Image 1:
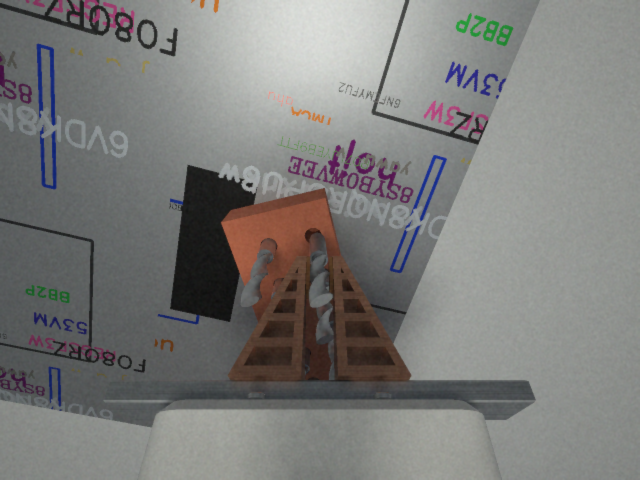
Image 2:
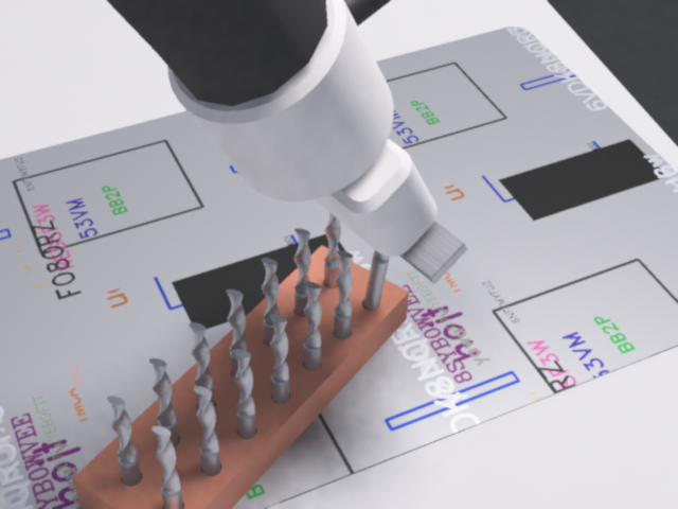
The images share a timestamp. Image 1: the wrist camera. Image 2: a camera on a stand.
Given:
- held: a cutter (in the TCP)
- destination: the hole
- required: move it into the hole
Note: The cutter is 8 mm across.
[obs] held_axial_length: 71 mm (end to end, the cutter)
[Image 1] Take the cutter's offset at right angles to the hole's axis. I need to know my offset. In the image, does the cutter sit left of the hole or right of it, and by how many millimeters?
Right of it, 2.2 mm
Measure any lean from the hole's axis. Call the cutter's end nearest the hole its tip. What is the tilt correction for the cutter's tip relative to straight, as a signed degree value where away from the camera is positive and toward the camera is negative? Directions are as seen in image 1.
-7°
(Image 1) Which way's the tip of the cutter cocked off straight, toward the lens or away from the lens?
Away
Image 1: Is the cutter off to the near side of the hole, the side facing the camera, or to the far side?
far
